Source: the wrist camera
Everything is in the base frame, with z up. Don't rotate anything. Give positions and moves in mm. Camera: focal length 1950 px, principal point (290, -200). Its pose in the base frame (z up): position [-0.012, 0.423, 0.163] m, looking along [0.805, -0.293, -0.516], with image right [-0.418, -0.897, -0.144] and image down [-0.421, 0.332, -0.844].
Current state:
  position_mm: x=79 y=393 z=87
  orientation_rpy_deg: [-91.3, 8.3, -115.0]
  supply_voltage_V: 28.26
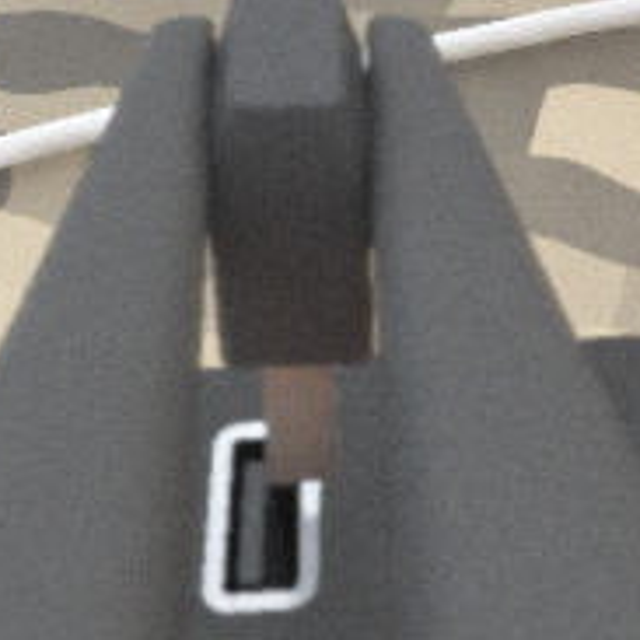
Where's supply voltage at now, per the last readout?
28.26 V
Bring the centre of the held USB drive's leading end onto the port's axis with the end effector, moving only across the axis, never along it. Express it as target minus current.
x=0 y=4 z=0
